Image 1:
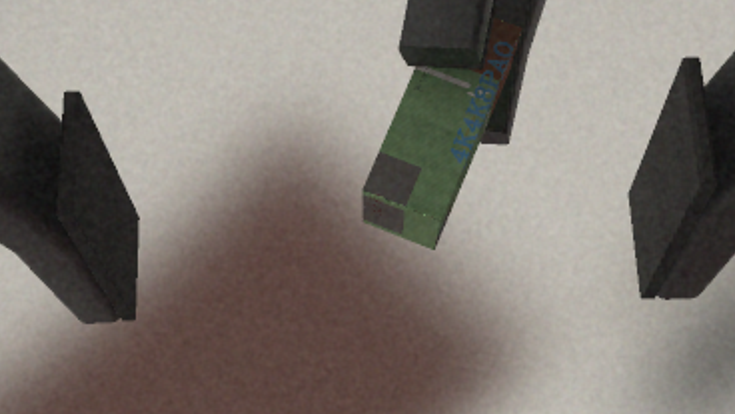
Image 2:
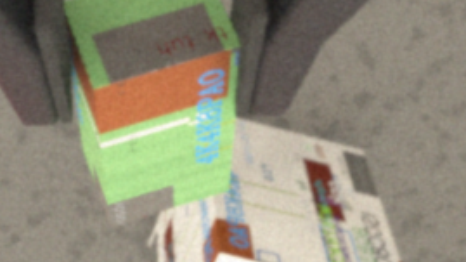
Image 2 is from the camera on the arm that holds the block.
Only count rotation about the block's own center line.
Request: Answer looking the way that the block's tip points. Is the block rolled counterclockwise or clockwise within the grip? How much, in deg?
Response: counterclockwise, 17°
